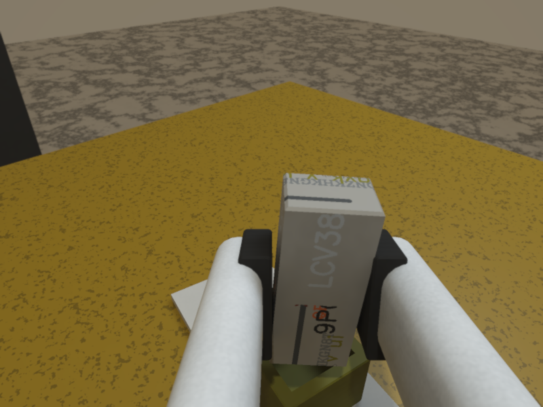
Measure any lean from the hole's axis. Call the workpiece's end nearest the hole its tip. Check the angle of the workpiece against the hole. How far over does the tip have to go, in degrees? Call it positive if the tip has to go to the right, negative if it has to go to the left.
+3°
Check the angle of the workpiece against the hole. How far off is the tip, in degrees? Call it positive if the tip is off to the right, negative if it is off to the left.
-3°
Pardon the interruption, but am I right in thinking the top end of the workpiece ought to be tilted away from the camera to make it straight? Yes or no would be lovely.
No
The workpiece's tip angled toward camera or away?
toward
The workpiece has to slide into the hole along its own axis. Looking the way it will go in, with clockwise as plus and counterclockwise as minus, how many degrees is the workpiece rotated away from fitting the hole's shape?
+32°
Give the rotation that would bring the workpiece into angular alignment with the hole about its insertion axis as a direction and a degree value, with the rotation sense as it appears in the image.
anticlockwise 32 deg
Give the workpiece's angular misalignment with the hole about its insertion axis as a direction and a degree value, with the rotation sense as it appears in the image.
clockwise 32 deg
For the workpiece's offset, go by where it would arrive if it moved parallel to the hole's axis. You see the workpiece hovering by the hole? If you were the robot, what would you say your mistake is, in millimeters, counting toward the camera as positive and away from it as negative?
+6.1 mm
